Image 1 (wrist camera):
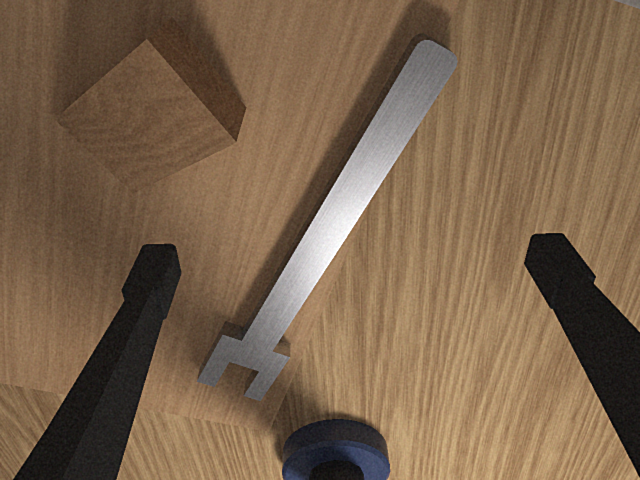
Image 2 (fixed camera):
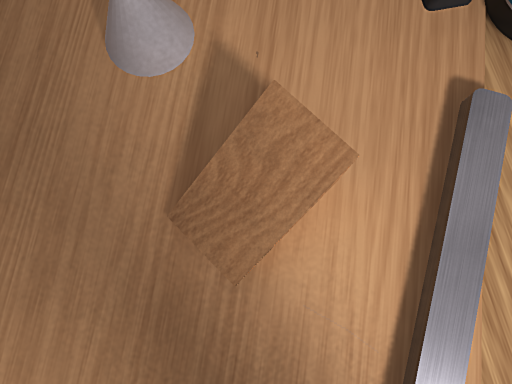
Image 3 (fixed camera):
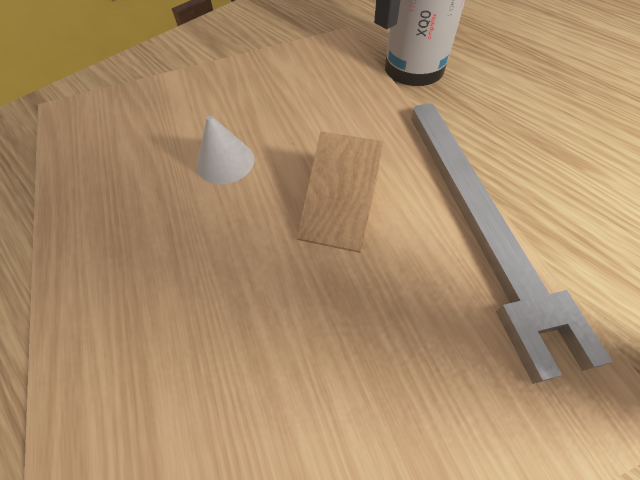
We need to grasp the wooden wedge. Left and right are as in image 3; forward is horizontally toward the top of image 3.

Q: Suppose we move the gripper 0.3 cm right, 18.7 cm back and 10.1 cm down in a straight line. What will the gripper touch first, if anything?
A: Nothing
